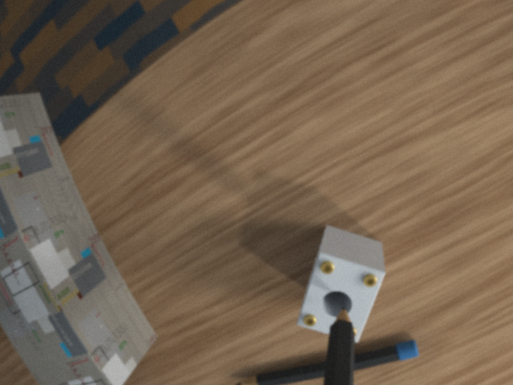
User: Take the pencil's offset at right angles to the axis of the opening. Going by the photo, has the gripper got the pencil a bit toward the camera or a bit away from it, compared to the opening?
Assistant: A bit toward the camera, 2.3 mm.
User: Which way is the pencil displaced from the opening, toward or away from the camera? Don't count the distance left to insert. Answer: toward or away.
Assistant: toward
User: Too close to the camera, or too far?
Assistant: Too close.
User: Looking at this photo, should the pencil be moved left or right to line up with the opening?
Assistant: It should be moved left.
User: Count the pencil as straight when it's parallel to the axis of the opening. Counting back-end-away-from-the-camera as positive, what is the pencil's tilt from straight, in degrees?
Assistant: 1.7 degrees
